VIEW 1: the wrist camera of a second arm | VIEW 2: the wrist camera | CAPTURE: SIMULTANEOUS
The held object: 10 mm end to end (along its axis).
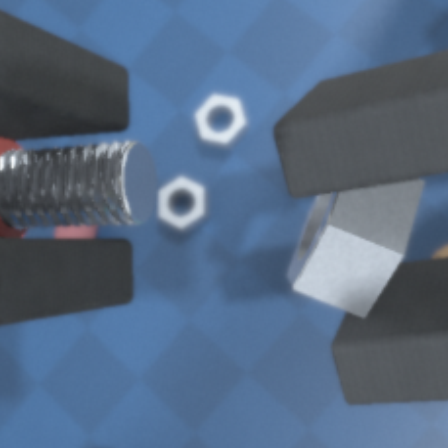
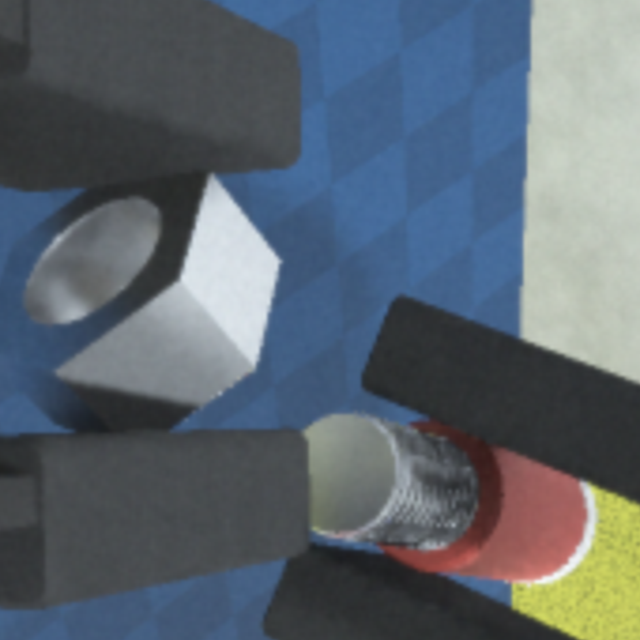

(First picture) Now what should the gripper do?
Swing the held object's rear end 25° toward the top of the picture and 21° nearer to the camera, pivoting on its leading end. Shift the held object 6.0 mm toward the top of the picture and 7.1 mm nearer to the camera. Then guide it straight on.
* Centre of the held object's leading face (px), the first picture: (316,218)
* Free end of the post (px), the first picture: (141,182)
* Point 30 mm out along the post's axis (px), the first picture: (360,169)
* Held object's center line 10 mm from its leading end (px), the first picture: (384,245)
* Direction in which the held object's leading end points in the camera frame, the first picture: [-0.93, -0.38, 0.01]
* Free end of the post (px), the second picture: (340,473)
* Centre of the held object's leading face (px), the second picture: (168,346)
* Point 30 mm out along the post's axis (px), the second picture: (167,433)
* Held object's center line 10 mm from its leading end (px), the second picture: (92,261)
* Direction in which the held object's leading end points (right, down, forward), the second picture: [0.50, 0.58, 0.64]
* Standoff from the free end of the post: 22.6 mm
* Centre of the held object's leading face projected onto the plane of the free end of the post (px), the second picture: (296,388)
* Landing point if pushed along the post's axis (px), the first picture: (164,223)

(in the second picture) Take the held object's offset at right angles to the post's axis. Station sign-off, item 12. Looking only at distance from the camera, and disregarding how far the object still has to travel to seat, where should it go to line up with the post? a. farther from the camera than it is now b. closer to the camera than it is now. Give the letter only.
b

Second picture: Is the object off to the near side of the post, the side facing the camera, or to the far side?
far
